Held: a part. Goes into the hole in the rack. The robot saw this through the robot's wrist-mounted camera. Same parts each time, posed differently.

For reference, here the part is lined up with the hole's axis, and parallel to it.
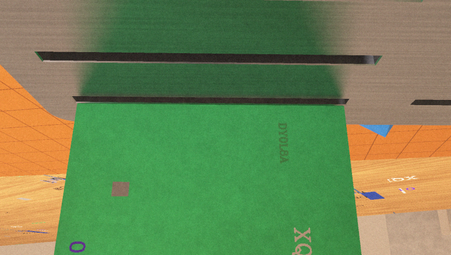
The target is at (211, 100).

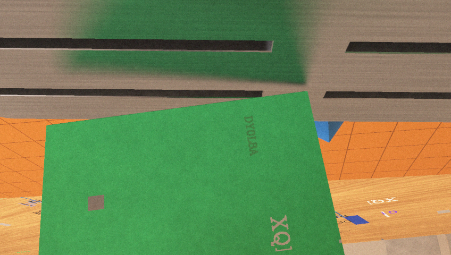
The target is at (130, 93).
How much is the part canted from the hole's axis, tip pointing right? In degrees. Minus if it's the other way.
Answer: -7
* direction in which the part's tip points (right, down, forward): [-0.12, -0.92, 0.38]
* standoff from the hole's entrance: 3.9 mm

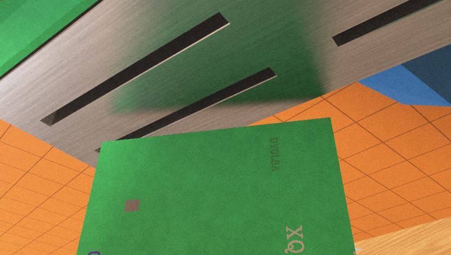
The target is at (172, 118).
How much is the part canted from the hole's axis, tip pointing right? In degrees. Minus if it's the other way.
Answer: -2
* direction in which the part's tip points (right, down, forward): [0.01, -0.81, 0.59]
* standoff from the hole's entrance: 3.6 mm

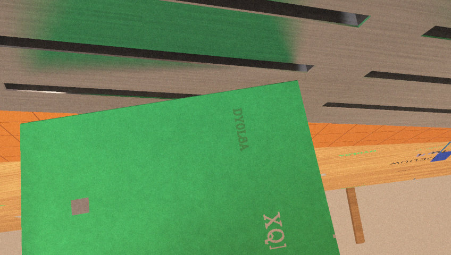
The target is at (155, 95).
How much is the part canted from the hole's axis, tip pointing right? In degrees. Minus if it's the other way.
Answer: -5
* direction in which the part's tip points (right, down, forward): [-0.17, -0.94, 0.29]
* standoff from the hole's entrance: 3.9 mm

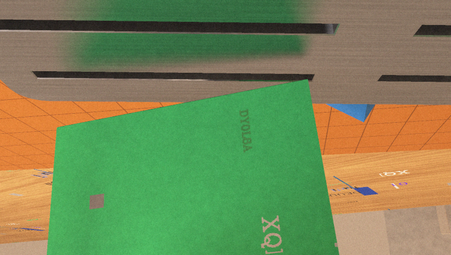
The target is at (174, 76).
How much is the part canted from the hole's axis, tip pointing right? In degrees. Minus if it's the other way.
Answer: -5
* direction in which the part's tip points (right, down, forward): [-0.08, -0.93, 0.36]
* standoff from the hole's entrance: 5.0 mm

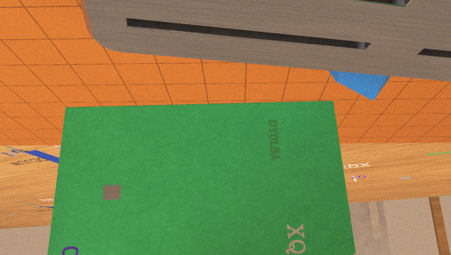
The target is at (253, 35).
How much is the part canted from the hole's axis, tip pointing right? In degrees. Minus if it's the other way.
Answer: -2
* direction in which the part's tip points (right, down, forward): [-0.03, -0.93, 0.36]
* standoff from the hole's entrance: 18.4 mm

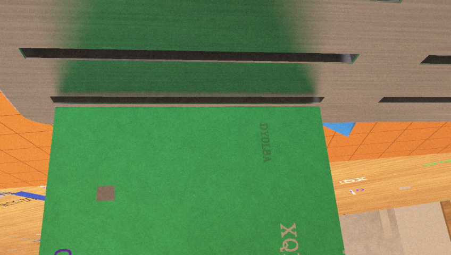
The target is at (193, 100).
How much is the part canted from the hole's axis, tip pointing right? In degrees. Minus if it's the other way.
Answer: 0
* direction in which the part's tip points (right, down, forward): [-0.06, -0.92, 0.38]
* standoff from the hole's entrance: 1.4 mm

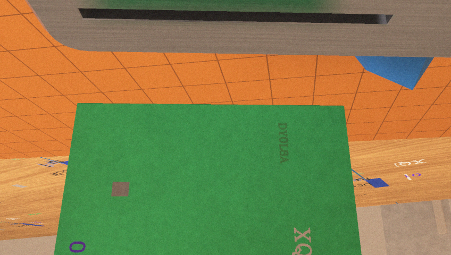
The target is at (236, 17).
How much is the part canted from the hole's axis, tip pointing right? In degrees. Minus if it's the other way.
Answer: 0
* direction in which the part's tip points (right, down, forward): [0.00, -0.93, 0.36]
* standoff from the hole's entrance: 10.9 mm
